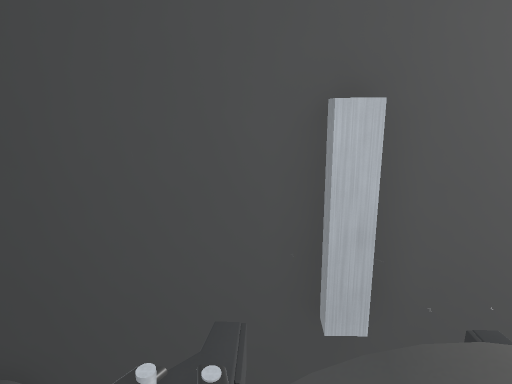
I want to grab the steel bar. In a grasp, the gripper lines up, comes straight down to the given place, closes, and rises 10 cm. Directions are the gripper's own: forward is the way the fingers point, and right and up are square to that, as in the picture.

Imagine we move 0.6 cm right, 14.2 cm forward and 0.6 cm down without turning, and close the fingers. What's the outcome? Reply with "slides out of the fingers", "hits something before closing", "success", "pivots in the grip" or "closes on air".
hits something before closing

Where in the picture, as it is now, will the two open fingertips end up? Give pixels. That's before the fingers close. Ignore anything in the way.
(266, 217) and (355, 219)

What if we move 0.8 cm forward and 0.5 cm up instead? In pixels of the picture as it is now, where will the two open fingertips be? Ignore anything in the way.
(248, 314) and (449, 321)

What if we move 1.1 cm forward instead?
(248, 323) and (441, 329)

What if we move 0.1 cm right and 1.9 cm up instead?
(249, 290) and (474, 297)

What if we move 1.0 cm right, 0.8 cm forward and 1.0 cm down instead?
(277, 356) and (473, 363)

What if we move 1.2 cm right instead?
(284, 347) and (500, 354)

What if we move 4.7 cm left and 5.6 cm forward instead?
(153, 260) and (290, 264)
